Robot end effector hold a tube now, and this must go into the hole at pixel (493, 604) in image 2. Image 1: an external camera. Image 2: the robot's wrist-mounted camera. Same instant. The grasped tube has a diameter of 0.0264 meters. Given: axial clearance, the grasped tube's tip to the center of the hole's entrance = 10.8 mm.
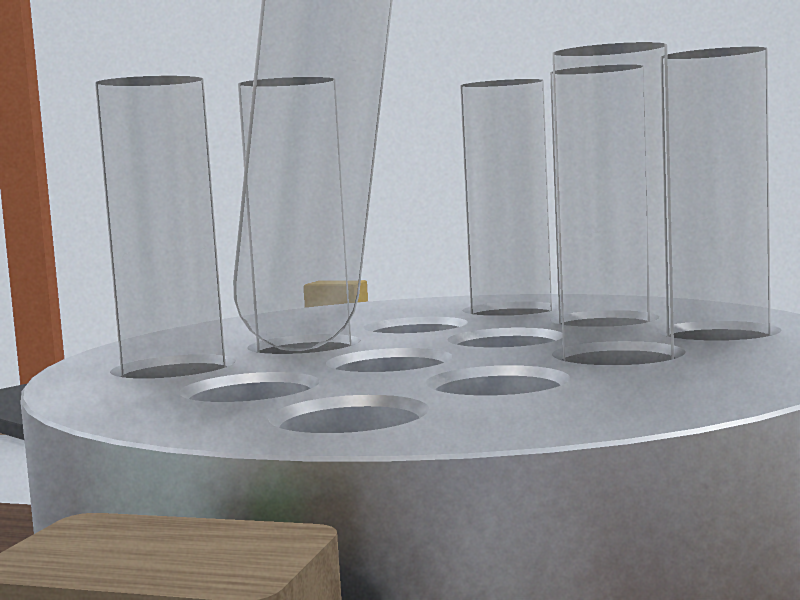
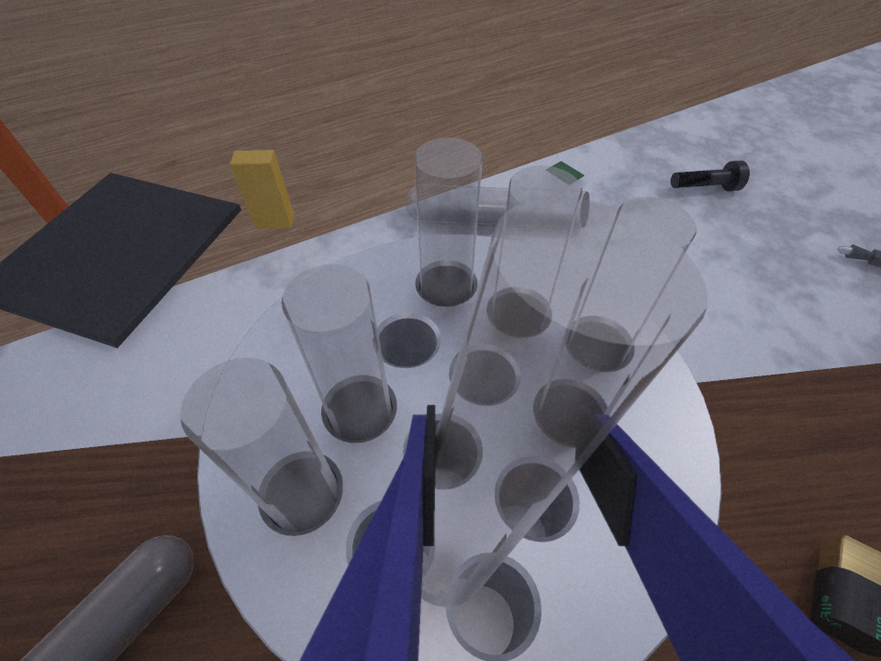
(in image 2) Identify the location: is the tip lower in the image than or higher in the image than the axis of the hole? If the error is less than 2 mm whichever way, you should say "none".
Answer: higher

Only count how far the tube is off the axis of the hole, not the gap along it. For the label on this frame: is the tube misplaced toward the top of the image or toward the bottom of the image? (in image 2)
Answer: Top

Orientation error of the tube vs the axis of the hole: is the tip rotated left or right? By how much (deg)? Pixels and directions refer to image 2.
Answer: 8° left

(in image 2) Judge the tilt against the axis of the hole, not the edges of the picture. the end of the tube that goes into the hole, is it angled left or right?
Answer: left

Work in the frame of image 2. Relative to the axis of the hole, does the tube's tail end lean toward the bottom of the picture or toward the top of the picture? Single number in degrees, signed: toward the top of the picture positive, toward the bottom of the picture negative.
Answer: 5

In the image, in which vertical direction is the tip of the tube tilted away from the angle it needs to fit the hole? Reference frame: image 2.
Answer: Down

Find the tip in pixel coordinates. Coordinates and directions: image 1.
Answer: (290, 348)

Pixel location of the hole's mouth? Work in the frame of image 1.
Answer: (349, 412)

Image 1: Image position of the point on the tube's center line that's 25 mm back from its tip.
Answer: (302, 230)

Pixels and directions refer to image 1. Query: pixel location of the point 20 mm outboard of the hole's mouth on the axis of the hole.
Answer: (342, 312)

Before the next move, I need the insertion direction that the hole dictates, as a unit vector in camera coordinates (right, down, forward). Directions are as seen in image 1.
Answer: [0.05, 0.99, 0.13]

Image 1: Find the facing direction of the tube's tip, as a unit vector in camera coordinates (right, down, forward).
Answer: [-0.12, 0.99, 0.11]

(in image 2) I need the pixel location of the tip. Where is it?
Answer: (439, 569)

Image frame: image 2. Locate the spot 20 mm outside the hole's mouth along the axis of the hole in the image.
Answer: (499, 595)

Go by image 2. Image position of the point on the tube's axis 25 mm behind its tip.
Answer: (452, 544)

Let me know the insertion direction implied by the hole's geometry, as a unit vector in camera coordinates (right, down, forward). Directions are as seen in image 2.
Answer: [0.00, 0.59, 0.81]

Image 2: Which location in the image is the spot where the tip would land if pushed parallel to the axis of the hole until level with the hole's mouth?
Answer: (439, 575)

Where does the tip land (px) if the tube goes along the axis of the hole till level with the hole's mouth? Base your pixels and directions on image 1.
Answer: (293, 399)
